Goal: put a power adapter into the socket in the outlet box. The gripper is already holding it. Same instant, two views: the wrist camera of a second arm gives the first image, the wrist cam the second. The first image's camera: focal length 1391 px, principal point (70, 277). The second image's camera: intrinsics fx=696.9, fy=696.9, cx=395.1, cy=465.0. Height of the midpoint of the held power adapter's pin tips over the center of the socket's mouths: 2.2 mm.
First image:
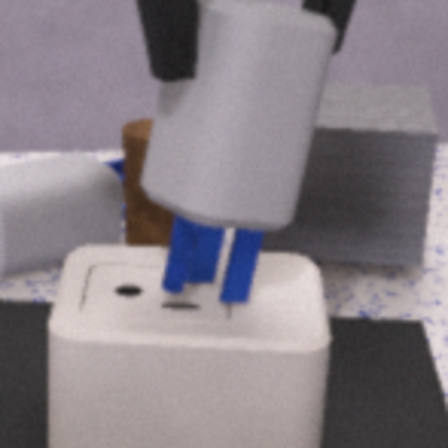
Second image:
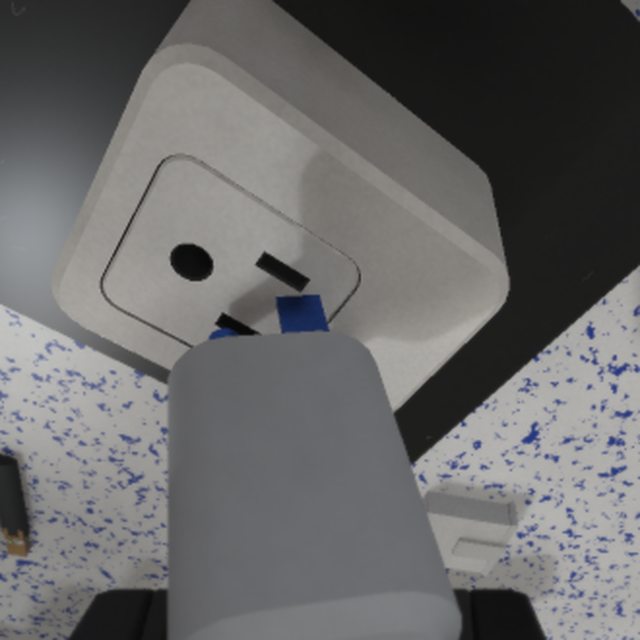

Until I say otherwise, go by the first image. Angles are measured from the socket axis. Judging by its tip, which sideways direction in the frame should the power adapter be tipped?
Right
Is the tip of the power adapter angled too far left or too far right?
Too far left
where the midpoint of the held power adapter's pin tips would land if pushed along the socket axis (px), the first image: (195, 301)
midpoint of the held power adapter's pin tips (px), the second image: (264, 337)
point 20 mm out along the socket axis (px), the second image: (203, 374)
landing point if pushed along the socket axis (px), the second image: (266, 328)
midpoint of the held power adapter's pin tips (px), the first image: (195, 291)
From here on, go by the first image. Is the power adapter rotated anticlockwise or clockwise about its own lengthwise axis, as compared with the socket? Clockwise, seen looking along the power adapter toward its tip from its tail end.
anticlockwise
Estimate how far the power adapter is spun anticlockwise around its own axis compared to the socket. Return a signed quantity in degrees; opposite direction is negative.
32
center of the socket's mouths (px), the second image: (229, 284)
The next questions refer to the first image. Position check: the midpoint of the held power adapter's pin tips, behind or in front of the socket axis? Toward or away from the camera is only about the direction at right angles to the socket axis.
in front
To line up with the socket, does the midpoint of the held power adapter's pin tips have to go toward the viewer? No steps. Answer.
no
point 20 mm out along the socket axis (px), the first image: (160, 202)
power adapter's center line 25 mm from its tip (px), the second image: (282, 452)
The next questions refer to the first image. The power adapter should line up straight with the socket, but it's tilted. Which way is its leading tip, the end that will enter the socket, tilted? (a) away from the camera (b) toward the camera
b
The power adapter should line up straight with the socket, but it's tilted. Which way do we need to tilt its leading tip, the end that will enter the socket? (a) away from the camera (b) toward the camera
a
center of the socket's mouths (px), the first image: (156, 292)
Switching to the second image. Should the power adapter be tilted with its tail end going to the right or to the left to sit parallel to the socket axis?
left
